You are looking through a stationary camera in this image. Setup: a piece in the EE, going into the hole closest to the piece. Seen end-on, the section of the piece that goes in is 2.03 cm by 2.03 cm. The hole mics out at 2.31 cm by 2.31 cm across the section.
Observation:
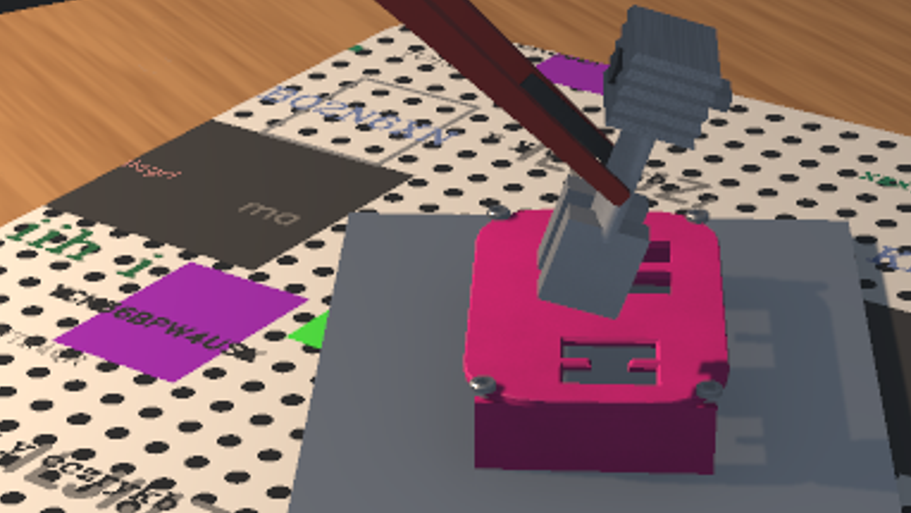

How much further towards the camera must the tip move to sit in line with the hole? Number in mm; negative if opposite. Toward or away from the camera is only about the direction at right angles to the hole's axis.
-6.1
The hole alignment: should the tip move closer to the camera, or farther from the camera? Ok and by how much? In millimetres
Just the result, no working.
Farther, 6.1 mm
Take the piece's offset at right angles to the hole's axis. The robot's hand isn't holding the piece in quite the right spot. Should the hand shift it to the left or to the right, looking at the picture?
It should shift it to the right.
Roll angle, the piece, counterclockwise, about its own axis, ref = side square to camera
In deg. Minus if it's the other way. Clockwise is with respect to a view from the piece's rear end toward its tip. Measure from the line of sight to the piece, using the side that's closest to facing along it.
+13
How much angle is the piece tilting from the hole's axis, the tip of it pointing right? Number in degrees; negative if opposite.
-18
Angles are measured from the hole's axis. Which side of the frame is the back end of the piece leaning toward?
Right
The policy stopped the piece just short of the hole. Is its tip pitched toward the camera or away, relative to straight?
Its tip is pitched away from the camera.
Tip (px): (576, 287)
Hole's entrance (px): (610, 360)
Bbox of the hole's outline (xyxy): [563, 338, 657, 383]
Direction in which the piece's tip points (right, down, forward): [-0.27, 0.75, 0.60]
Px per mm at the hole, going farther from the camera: 1.9
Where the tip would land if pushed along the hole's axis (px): (574, 371)
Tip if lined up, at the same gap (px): (612, 276)
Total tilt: 19 degrees
